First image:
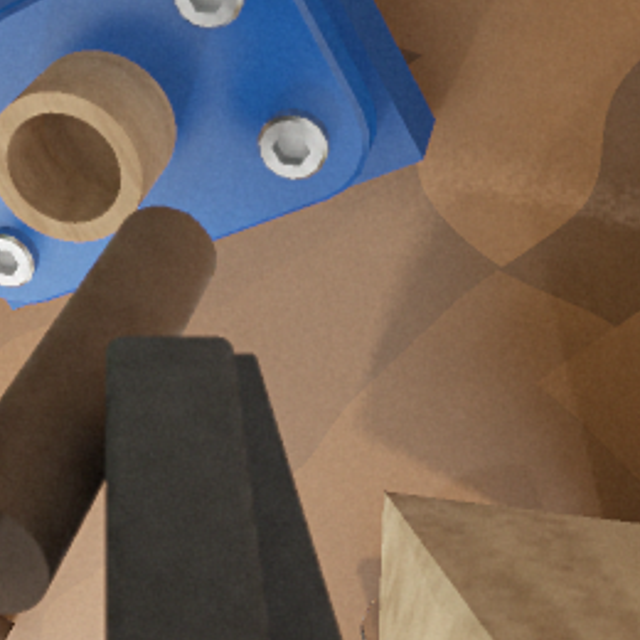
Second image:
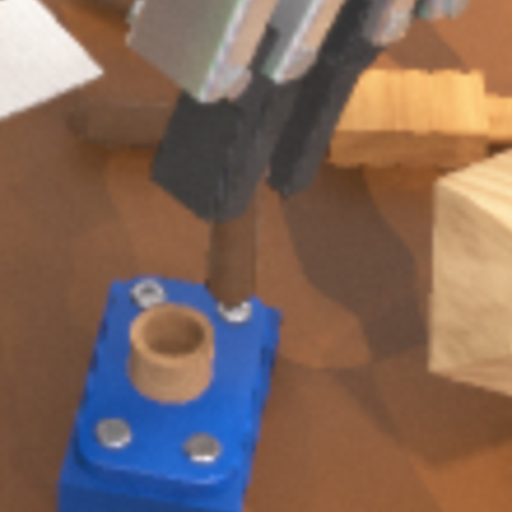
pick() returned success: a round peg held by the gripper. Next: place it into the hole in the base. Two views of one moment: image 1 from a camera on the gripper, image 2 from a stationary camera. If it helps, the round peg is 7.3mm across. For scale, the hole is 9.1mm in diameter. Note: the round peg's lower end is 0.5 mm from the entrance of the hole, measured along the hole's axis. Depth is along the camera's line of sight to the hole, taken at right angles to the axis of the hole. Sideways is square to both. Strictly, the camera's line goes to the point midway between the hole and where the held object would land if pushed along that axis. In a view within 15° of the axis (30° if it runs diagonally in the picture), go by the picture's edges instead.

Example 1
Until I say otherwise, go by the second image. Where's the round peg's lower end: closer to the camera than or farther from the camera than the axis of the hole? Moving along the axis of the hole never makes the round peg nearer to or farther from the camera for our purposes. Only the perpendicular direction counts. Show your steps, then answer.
The second image: tip at (228, 306), hole at (172, 334)
The first image: tip at (184, 222), hole at (63, 169)
Let g be the gap along the axis, d the offset away from the second image's camera, and s the offset to the right in the second image
s ≈ 7.7 mm
In the second image it looks 4.7 mm out along the axis: 0.68 g + 0.73 d - 0.01 s = 4.7
In the first image it looks -2.7 mm out along the axis: 0.57 g - 0.79 d + 0.23 s = -2.7
Solving: g = 0.5 mm, d = 6.0 mm
Answer: Farther

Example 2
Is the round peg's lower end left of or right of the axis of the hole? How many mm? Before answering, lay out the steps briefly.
Tip at (228, 306), hole at (172, 334)
Gap along the axis ≈ 0.5 mm
Pushed straight in, it lands at (228, 309)
Its miss has a component of 52.9 px right
Scale that way ≈ 6.84 px/mm
Offset = 52.9 / 6.84 = 7.7 mm
Answer: 7.7 mm right

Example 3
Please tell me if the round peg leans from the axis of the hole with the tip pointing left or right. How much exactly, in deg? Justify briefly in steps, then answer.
Tip at (228, 306)
10 mm back along its center line: (232, 259)
If it were straight, that would be at (232, 259)
The difference has a component of 0.0 px left
At about 6.92 px/mm, that's 0.0 / 6.92 = 0.0 mm
Its rear end leans asin(0.0 / 10) = 0° that way
Answer: 0°
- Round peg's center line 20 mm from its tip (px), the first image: (85, 384)
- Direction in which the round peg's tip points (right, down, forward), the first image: [0.35, -0.44, 0.83]
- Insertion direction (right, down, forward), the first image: [0.35, -0.44, 0.83]
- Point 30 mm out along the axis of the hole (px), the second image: (184, 189)
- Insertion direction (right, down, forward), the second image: [-0.01, 0.69, 0.72]
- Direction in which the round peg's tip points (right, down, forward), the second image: [-0.01, 0.69, 0.72]
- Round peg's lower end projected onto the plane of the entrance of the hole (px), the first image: (186, 218)
